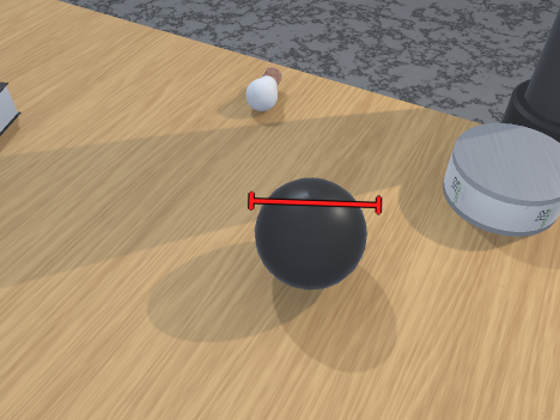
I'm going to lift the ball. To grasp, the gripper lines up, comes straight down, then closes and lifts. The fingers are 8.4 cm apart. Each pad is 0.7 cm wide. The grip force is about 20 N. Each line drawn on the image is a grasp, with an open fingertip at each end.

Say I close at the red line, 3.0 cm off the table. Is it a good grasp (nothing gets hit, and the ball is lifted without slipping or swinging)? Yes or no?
No
